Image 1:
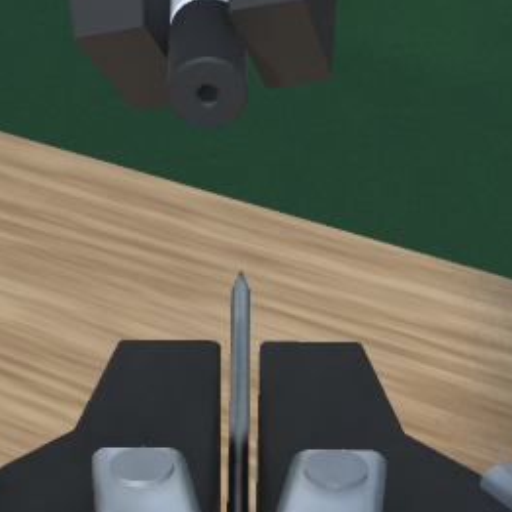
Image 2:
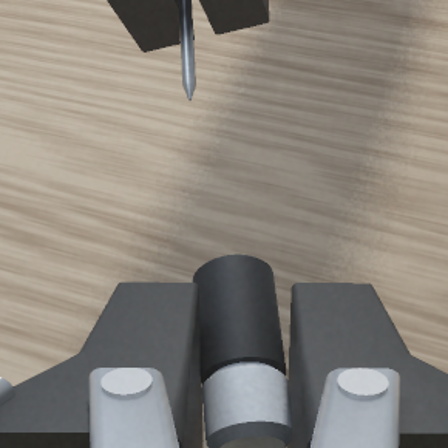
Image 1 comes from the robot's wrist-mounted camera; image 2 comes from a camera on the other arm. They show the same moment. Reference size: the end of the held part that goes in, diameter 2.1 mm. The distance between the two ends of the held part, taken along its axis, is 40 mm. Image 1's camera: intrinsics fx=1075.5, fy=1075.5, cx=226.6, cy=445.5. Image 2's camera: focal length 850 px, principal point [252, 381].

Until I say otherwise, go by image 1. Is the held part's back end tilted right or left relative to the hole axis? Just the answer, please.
left
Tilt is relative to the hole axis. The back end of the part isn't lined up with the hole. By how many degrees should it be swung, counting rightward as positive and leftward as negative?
+2°
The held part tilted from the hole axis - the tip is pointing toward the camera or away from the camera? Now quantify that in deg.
toward, 2°
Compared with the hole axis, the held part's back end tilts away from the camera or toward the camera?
away
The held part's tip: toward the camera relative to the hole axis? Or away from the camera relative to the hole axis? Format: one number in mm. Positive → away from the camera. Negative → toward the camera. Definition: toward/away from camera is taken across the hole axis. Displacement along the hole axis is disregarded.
1.0
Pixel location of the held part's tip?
[241, 272]
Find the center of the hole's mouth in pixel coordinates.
[207, 95]
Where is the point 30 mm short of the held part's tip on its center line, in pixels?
[238, 498]
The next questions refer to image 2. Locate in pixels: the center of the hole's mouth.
[232, 276]
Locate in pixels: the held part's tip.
[190, 100]
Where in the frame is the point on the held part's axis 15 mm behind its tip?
[186, 29]
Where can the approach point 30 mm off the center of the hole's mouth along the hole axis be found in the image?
[213, 100]
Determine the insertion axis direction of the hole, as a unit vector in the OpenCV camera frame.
[0.10, 0.90, -0.43]
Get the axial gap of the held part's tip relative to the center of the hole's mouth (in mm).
32.1 mm
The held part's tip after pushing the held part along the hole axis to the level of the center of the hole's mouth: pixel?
[207, 285]
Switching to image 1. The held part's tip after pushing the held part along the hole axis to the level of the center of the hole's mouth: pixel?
[236, 101]
